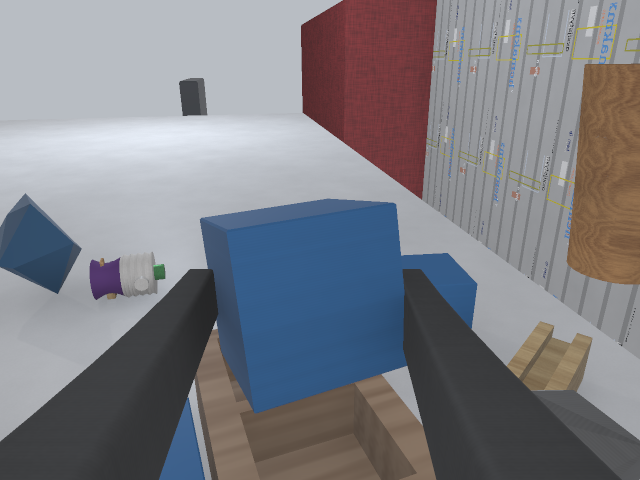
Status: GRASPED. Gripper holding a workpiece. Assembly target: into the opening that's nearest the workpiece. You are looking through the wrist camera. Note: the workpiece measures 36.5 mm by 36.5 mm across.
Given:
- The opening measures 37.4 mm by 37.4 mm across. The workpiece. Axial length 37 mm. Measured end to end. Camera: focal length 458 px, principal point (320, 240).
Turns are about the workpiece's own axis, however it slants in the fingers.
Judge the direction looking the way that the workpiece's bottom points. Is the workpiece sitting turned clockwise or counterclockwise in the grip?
counterclockwise
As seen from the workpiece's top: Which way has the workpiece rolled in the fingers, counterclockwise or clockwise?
counterclockwise
